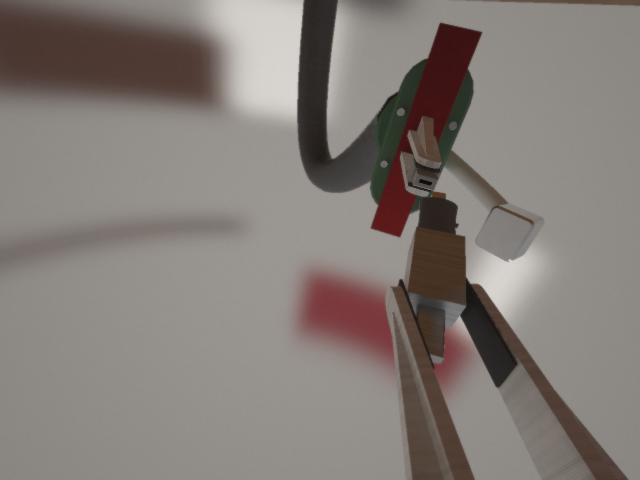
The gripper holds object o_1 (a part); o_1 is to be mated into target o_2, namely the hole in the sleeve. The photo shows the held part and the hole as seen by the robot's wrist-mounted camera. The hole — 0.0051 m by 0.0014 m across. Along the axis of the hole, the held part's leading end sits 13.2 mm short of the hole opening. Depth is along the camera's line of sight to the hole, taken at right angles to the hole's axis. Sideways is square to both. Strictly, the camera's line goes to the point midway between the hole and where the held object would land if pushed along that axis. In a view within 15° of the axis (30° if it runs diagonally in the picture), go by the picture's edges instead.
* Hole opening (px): (425, 182)
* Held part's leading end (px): (439, 193)
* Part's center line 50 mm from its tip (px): (430, 308)
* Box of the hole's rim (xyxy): [418, 178, 432, 185]
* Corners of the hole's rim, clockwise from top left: (420, 178), (432, 182), (431, 185), (418, 182)
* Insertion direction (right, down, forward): [0.23, -0.43, 0.87]
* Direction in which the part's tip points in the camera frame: [0.30, -0.71, 0.64]
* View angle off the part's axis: 38°
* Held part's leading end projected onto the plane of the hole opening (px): (435, 183)
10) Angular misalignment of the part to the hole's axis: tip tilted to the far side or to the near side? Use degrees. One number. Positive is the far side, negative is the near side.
-17
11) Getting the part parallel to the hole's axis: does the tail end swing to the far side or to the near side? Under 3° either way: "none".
Near side
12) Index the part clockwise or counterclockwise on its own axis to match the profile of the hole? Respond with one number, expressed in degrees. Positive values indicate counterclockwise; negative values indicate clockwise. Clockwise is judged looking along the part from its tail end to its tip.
-7
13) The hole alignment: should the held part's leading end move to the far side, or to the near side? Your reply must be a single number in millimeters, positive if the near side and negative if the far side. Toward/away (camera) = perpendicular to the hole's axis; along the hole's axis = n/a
+2
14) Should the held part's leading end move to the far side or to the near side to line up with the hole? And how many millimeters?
Near side, 2 mm
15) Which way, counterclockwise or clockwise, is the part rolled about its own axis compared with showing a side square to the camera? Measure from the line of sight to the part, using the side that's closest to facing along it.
Clockwise
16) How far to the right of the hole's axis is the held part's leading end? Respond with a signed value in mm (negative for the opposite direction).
+4
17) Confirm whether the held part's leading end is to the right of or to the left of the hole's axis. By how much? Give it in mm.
Right, 4 mm
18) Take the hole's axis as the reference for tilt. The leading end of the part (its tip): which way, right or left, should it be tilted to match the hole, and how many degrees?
Left, 13°
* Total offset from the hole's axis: 4 mm
